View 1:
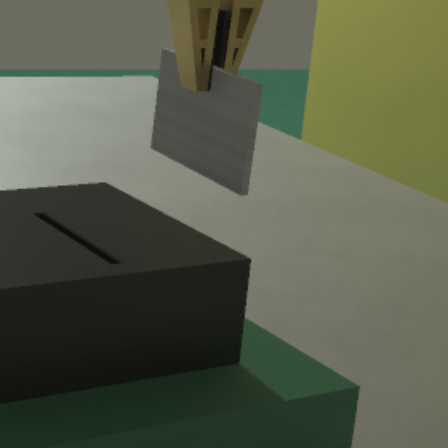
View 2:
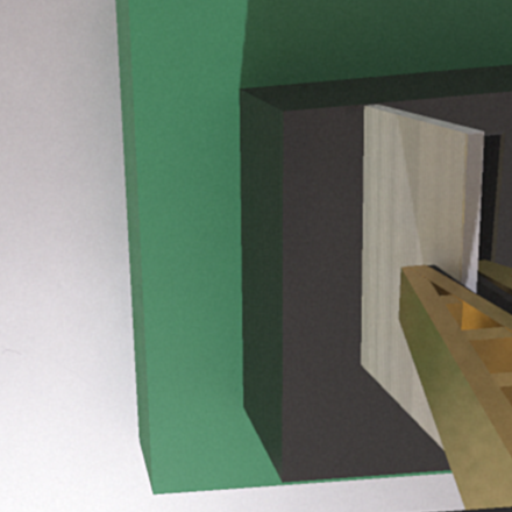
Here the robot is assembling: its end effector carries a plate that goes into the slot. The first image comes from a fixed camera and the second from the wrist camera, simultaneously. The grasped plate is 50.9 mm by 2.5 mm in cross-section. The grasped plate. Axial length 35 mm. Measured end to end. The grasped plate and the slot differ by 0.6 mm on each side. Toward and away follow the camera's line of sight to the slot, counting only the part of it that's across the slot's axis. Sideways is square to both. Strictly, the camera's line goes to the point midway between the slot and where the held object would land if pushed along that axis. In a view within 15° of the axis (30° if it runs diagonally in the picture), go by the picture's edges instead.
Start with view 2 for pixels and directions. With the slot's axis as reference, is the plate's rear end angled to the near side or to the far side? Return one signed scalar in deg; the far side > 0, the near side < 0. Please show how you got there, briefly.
If it were straight, the plate would be seen about 29° from end-on
It's seen about 27° from end-on
Its rear end leans 29 - 27 = 2° to the near side, so its leading end points to the far side
=> -2

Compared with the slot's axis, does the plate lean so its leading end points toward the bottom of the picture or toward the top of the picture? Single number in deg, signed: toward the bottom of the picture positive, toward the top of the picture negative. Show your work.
Leading end at (369, 239)
10 mm back along its center line: (392, 254)
If it were straight, that would be at (392, 257)
The difference has a component of 2.1 px toward the top of the picture
At about 5.78 px/mm, that's 2.1 / 5.78 = 0.4 mm
Its rear end leans asin(0.4 / 10) = 2° that way, so its leading end points toward the bottom of the picture
=> 2

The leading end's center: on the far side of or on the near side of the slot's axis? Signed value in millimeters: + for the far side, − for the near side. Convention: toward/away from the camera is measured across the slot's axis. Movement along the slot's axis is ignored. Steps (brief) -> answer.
View 2: leading end at (369, 239), slot at (484, 251)
View 1: leading end at (196, 170), slot at (75, 236)
Let g be the gap along the axis, d the offset away from view 2's camera, and s the offset downward in view 2
s ≈ 10.5 mm
In view 2 it looks -16.8 mm out along the axis: 0.57 g + 0.82 d - 0.04 s = -16.8
In view 1 it looks 24.6 mm out along the axis: 0.95 g + 0.04 d + 0.31 s = 24.6
Solving: g = 24.0 mm, d = -36.7 mm
=> -36.7
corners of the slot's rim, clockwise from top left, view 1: (34, 213), (43, 212), (122, 262), (112, 263)
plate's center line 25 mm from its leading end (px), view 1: (205, 96)
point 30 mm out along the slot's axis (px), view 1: (82, 147)
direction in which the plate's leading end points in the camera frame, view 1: [-0.08, 0.96, 0.26]
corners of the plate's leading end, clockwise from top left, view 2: (364, 105), (378, 104), (373, 363), (360, 364)
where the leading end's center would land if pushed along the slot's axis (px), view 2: (324, 205)
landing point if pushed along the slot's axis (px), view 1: (189, 240)

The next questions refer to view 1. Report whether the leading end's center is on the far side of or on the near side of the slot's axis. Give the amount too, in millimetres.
far side, 8.2 mm

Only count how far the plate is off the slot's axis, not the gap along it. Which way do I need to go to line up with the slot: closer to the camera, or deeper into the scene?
Closer to the camera.
